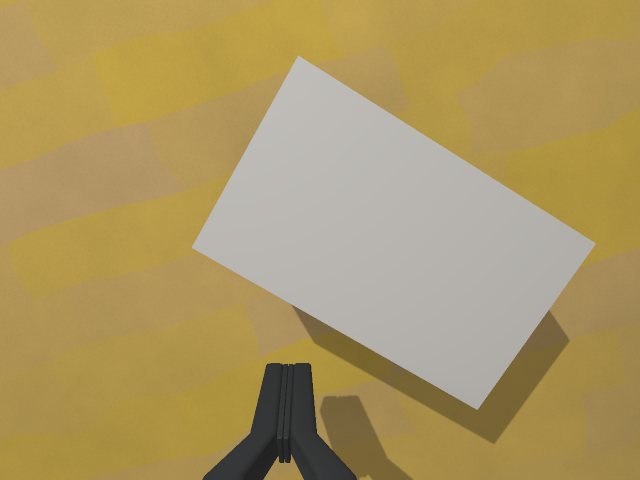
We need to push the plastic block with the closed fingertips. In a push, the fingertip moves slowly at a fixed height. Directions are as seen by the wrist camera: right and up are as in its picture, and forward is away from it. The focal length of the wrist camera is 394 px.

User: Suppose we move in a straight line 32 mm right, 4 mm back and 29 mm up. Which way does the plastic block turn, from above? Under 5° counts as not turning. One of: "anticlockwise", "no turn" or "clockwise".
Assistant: anticlockwise
